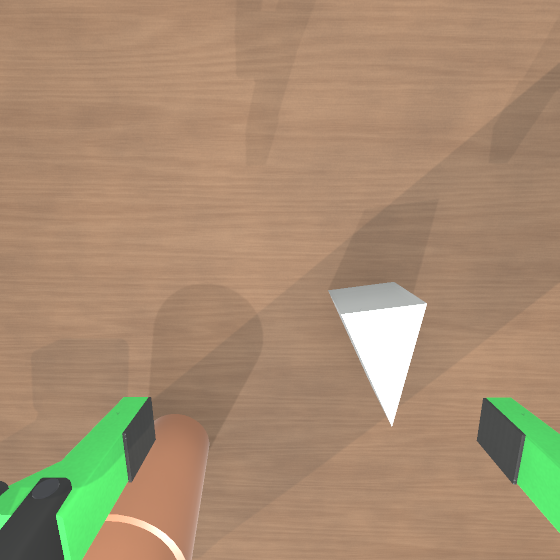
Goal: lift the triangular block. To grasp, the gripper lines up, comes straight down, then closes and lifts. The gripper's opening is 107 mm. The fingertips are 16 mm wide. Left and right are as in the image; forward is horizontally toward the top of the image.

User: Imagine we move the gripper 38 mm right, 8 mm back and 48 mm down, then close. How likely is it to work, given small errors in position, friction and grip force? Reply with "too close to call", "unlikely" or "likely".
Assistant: too close to call

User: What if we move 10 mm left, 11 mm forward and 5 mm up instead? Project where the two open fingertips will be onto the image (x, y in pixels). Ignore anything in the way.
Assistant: (112, 396) and (460, 397)

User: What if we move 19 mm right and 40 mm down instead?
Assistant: (230, 362) and (468, 362)

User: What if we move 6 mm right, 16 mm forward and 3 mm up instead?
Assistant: (165, 379) and (514, 380)

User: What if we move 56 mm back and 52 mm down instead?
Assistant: (202, 446) and (404, 447)

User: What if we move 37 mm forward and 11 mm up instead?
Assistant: (125, 326) and (524, 325)

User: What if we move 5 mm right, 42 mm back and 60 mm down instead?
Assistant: (213, 415) and (410, 416)
